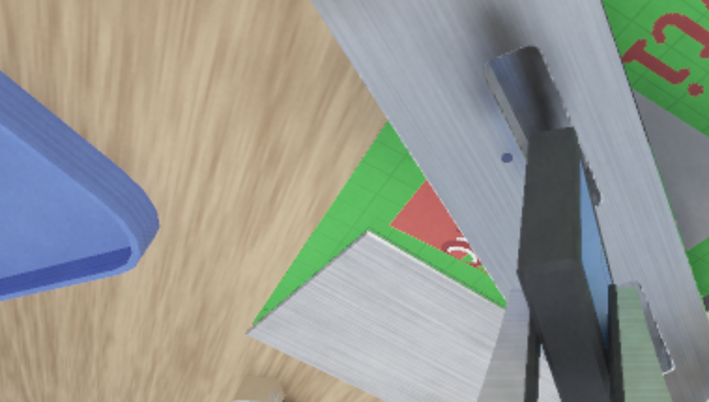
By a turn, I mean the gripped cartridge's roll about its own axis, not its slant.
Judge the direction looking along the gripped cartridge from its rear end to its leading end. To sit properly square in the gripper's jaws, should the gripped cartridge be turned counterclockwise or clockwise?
Clockwise
